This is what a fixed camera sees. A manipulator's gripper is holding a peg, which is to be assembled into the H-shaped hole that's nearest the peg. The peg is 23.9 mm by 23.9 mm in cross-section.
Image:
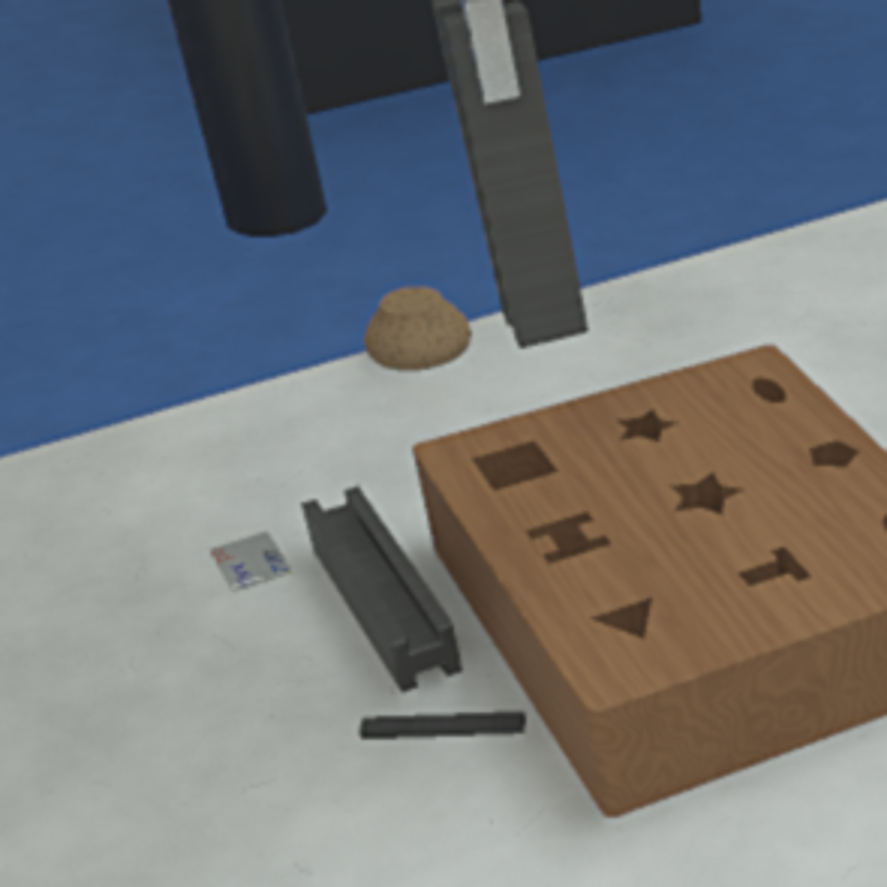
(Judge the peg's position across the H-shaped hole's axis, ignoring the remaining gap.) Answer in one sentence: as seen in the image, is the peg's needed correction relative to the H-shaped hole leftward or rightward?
Its needed correction is leftward.
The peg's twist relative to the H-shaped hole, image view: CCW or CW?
CW
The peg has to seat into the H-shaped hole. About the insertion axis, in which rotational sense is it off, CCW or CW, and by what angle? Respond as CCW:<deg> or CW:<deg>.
CW:7
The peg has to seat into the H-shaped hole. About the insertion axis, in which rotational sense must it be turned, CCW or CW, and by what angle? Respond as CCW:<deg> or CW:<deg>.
CCW:7
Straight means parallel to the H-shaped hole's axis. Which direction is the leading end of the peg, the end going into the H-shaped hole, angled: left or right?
right
